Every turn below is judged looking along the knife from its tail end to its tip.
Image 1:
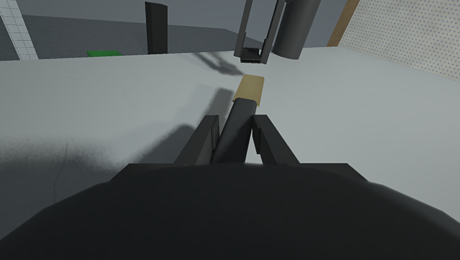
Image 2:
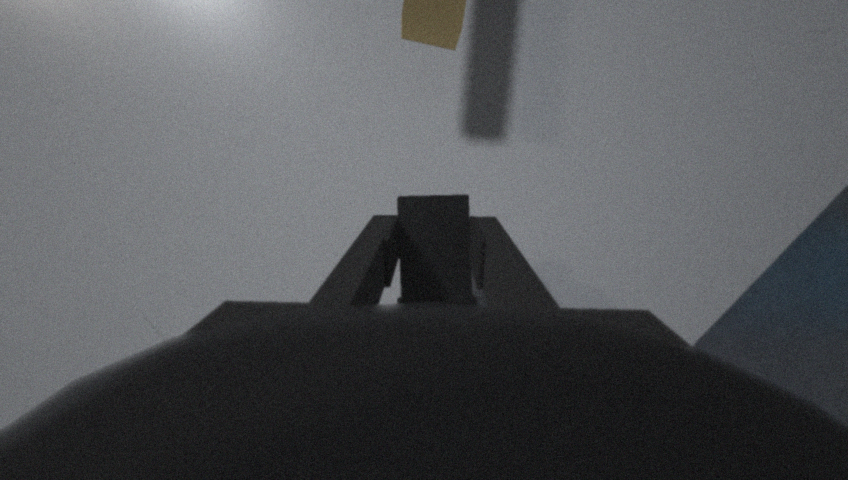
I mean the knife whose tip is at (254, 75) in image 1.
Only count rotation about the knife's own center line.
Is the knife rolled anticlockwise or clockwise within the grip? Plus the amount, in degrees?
6° clockwise
